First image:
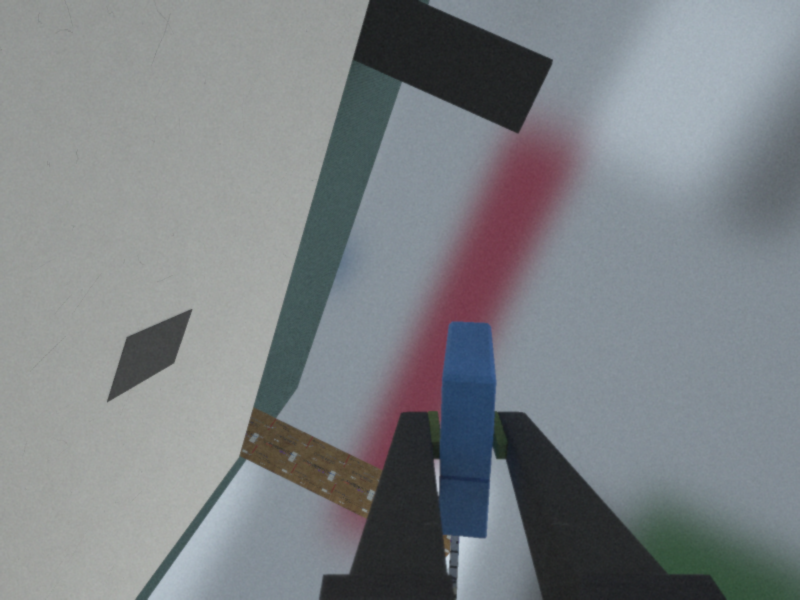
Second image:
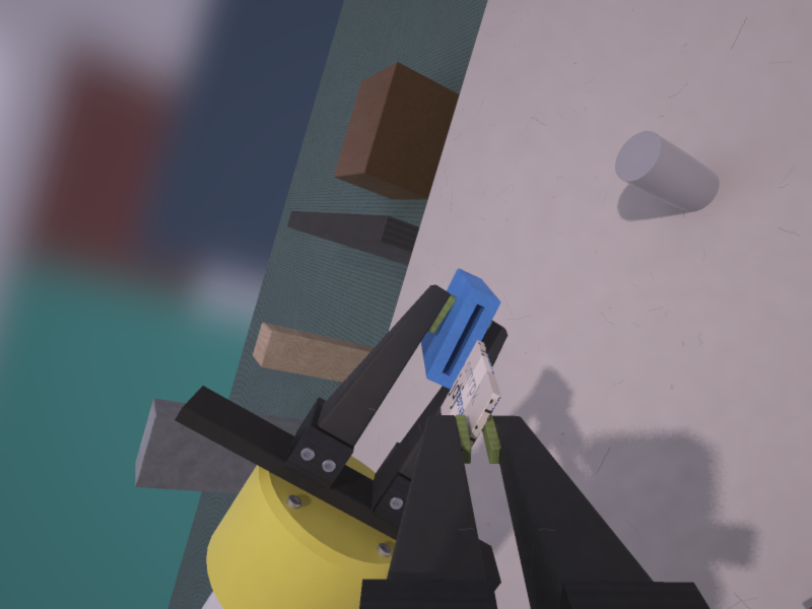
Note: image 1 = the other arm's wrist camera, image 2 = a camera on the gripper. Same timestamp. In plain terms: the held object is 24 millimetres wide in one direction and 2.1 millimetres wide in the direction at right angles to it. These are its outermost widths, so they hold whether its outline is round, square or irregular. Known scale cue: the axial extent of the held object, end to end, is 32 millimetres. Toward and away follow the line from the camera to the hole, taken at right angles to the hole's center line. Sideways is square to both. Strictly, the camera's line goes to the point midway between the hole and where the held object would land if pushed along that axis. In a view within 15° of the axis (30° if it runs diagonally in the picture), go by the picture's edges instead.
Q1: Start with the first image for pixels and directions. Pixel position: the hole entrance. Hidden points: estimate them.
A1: [463, 488]
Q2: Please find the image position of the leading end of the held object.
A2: [454, 548]
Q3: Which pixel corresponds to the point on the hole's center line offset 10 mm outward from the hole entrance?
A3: [461, 522]
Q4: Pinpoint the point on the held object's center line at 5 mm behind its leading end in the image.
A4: [453, 567]
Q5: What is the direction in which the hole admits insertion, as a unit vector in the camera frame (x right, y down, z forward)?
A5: [0.00, -0.95, -0.30]
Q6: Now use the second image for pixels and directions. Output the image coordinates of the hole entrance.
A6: [463, 340]
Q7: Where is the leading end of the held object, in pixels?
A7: [461, 375]
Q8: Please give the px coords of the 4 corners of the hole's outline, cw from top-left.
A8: [477, 303], [484, 307], [449, 376], [441, 372]
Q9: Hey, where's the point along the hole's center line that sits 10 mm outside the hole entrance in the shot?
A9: [467, 350]
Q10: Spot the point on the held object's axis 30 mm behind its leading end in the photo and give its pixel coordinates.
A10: [472, 431]
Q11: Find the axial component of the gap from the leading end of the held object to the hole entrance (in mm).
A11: 12 mm
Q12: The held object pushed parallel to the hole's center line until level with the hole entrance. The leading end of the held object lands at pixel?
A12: [457, 362]
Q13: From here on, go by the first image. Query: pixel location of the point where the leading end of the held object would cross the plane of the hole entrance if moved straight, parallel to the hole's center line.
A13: [456, 507]
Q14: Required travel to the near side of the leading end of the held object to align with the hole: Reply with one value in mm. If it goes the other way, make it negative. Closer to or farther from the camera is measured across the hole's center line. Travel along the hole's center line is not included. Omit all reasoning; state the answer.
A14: -7
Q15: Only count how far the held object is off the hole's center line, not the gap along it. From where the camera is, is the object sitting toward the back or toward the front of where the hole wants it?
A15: front
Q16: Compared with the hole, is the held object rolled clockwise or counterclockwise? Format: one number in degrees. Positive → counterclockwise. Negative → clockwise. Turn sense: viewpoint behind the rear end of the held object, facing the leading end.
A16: +0.4
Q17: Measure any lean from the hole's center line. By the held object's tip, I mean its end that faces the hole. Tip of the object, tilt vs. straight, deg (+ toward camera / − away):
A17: -5.4°
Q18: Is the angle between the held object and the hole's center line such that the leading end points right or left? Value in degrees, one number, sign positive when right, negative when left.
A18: +0.5
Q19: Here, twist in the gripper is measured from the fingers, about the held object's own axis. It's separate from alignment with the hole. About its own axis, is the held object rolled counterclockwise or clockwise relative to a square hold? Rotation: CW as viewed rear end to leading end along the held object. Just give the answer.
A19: Clockwise
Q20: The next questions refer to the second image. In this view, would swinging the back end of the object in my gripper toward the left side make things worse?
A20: Yes
